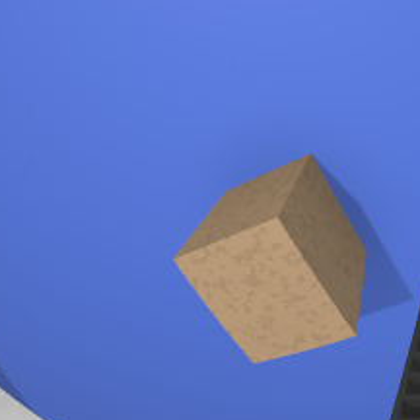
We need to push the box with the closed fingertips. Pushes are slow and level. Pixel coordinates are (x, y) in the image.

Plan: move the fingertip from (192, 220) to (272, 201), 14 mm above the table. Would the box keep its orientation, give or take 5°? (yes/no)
no

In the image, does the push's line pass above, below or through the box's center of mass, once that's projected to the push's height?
Above it

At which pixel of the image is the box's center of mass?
(281, 256)

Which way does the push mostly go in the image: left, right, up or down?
right
